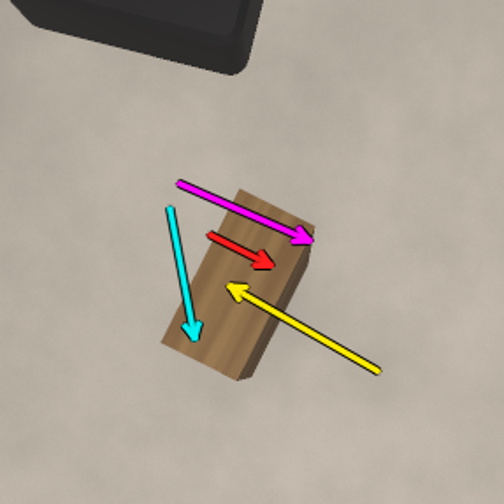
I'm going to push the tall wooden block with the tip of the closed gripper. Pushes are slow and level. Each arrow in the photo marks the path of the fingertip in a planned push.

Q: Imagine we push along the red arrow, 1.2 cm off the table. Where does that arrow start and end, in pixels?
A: From (210, 235) to (270, 265)

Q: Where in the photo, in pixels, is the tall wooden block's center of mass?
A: (246, 297)

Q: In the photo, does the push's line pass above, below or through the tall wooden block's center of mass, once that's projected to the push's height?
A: Above it

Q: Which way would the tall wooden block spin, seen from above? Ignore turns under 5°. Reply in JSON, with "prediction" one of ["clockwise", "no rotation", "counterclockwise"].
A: {"prediction": "clockwise"}
